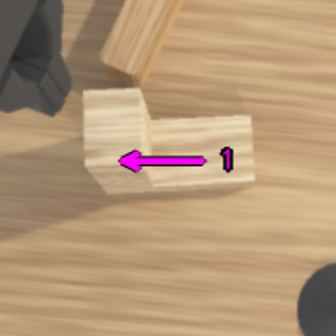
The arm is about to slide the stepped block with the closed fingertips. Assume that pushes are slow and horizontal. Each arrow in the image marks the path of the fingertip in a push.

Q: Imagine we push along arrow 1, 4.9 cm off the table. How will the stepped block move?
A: It slides, and turns clockwise by about 30° (seen from above).
